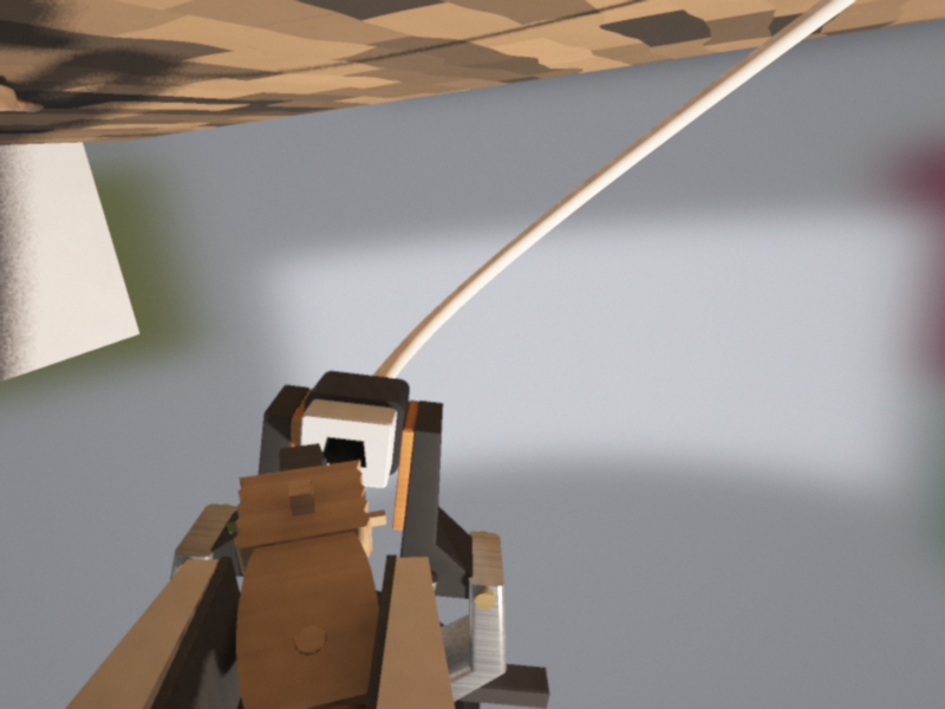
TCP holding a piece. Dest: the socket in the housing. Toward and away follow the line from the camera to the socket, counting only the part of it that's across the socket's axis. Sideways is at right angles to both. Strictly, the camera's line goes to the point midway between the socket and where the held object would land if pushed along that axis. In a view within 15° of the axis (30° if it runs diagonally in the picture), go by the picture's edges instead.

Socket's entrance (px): (344, 452)
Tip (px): (301, 456)
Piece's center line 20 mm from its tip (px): (306, 542)
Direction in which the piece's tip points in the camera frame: [-0.27, -0.49, 0.83]
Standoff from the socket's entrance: 8.8 mm
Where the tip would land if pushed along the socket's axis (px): (313, 436)
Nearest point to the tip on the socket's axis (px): (335, 472)
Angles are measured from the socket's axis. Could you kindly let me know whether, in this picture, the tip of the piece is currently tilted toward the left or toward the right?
The tip is tilted toward the left.
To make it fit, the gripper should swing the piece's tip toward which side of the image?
Right
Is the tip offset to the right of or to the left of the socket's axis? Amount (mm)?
6.5 mm left
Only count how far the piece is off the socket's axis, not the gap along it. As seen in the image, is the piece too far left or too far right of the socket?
Too far left
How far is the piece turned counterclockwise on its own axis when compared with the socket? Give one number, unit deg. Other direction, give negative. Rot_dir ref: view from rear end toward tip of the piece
7
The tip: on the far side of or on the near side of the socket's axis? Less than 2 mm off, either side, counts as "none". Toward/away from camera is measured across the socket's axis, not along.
none
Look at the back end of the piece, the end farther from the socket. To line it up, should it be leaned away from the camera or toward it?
Toward it
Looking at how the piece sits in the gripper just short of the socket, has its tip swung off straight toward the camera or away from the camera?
Its tip has swung 6° toward the camera.
